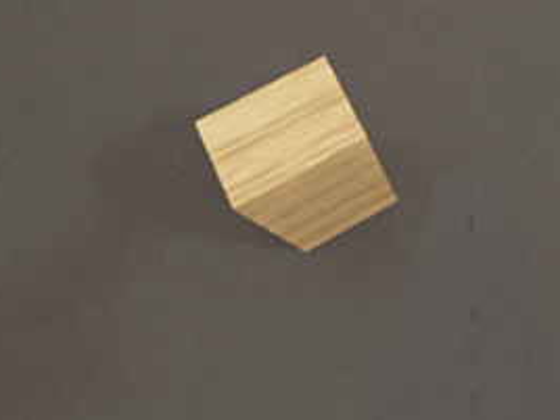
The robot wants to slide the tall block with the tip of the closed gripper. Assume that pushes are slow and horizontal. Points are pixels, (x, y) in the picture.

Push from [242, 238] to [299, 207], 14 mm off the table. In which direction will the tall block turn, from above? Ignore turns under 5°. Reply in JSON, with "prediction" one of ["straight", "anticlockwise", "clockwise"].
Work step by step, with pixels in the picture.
In the picture, it goes mostly right.
The center of mass is at [313, 168]. Projected to the push's height, it's at [332, 189].
The push's line passes through the center of mass.
Pushing right, through the center of mass, slides it with almost no turn.
Answer: {"prediction": "straight"}
